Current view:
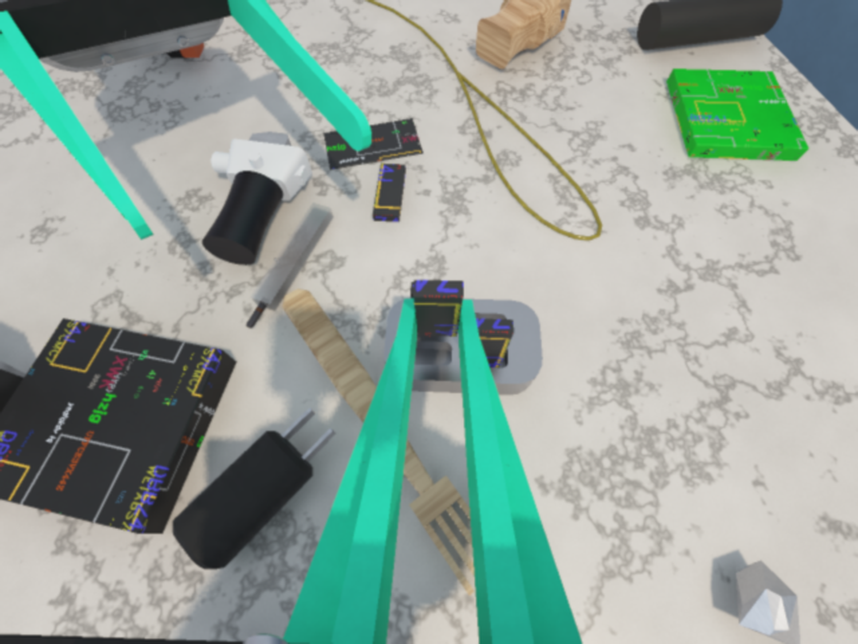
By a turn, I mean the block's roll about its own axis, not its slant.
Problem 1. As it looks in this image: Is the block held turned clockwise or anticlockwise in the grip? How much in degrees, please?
0°
